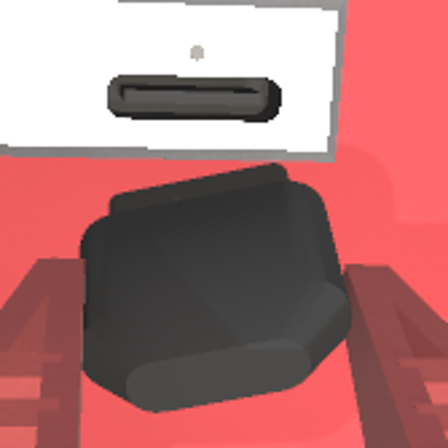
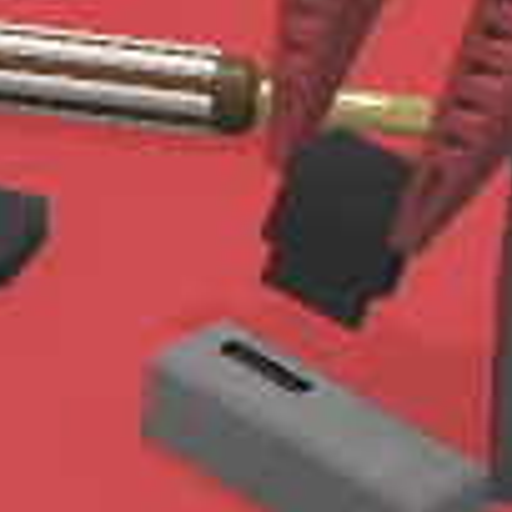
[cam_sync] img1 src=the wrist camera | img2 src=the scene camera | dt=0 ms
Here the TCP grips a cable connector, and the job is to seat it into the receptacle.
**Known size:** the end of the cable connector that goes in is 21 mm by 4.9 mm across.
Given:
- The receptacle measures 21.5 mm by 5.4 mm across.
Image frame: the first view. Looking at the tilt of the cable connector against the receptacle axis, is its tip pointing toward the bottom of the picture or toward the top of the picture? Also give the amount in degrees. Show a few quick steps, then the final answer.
Tip at [198, 194]
30 mm back along its center line: [216, 361]
If it were straight, that would be at [250, 255]
The difference has a component of 110.5 px toward the bottom of the picture
At about 10.1 px/mm, that's 110.5 / 10.1 = 10.9 mm
Its rear end leans asin(10.9 / 30) = 21° that way, so its tip points toward the top of the picture
=> 21° up
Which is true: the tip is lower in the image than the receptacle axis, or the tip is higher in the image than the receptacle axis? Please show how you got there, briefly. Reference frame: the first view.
Tip at [198, 194], receptacle at [194, 98]
Gap along the axis ≈ 10.1 mm
Pushed straight in, it lands at [185, 179]
Its miss has a component of 80.7 px toward the bottom of the picture
Scale that way ≈ 8.15 px/mm
Offset = 80.7 / 8.15 = 9.9 mm
=> Lower
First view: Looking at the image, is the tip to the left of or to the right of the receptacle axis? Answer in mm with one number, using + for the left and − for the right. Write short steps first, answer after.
Tip at [198, 194], receptacle at [194, 98]
Gap along the axis ≈ 10.1 mm
Pushed straight in, it lands at [185, 179]
Its miss has a component of 9.2 px to the left
Scale that way ≈ 8.06 px/mm
Offset = 9.2 / 8.06 = 1.1 mm
=> +1.1
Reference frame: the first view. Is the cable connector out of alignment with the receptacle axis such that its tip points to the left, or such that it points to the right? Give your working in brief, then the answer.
Tip at [198, 194]
30 mm back along its center line: [216, 361]
If it were straight, that would be at [250, 255]
The difference has a component of 29.0 px to the left
At about 10.42 px/mm, that's 29.0 / 10.42 = 2.8 mm
Its rear end leans asin(2.8 / 30) = 5° that way, so its tip points to the right
=> Right
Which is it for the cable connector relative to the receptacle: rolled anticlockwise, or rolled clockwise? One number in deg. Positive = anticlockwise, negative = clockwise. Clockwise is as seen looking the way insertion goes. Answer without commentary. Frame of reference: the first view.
+16
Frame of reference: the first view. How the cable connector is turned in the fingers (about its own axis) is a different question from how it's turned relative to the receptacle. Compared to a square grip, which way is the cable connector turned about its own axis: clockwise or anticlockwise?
Anticlockwise
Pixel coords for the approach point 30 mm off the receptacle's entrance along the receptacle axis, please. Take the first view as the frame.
[243, 132]
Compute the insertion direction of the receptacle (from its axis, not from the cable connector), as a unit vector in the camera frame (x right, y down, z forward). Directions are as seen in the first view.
[-0.16, -0.32, 0.94]
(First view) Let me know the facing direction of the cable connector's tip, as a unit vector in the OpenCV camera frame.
[-0.05, -0.64, 0.76]
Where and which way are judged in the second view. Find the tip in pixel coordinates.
[308, 304]
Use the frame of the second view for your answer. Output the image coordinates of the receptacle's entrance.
[265, 367]
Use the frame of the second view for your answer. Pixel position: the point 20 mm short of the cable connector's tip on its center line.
[349, 208]
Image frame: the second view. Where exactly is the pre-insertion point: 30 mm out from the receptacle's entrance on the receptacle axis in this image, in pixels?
[277, 228]
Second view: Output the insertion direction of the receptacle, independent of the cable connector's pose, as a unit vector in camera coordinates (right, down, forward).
[-0.08, 0.85, 0.52]
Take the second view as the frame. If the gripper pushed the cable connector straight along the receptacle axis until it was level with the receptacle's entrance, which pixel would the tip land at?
[304, 349]
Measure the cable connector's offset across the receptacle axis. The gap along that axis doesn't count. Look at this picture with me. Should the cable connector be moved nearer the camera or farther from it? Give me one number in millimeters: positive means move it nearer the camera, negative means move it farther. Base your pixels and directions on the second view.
+7.2 mm
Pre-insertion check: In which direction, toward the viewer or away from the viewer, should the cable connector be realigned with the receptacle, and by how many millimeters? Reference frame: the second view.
Toward the viewer, 7.2 mm
